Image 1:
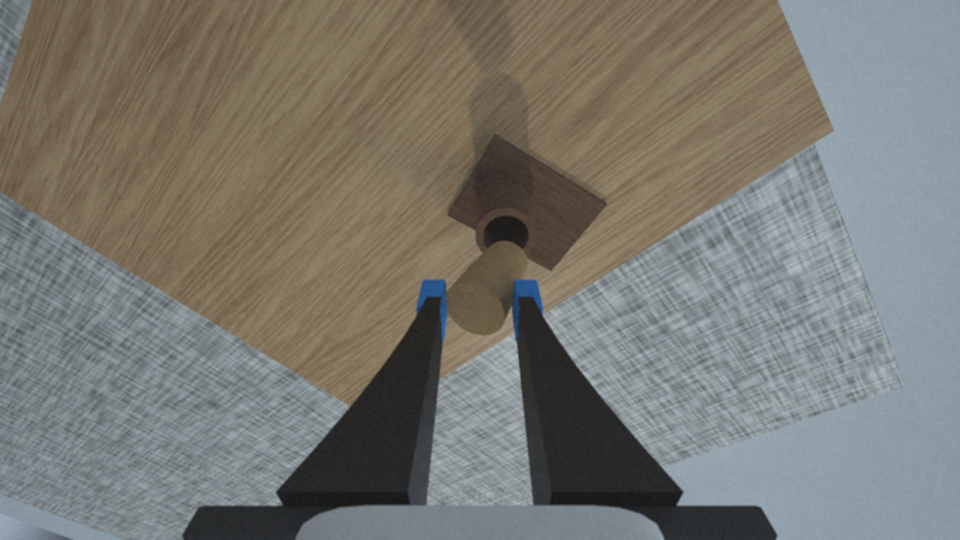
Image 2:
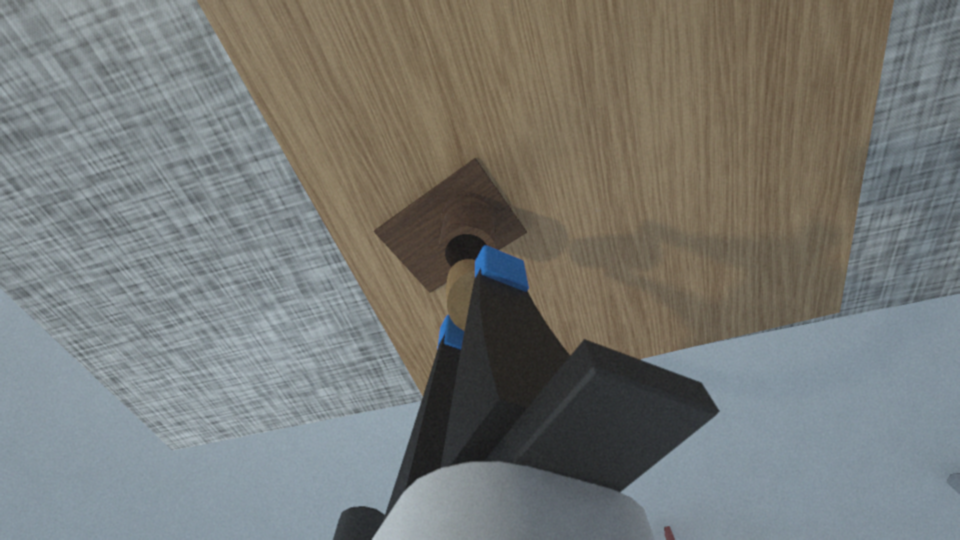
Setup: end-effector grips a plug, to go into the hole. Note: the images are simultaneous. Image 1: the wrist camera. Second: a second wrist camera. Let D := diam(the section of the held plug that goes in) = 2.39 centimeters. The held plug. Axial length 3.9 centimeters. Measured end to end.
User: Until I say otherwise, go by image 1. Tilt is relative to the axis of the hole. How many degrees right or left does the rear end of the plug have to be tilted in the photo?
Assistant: 20° right.
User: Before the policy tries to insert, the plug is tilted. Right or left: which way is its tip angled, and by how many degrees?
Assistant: Right, 20 degrees
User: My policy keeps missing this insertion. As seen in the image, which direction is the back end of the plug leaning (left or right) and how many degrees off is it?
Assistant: Left, 20 degrees
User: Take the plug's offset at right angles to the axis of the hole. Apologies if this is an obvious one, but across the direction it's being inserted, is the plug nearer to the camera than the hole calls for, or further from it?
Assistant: nearer
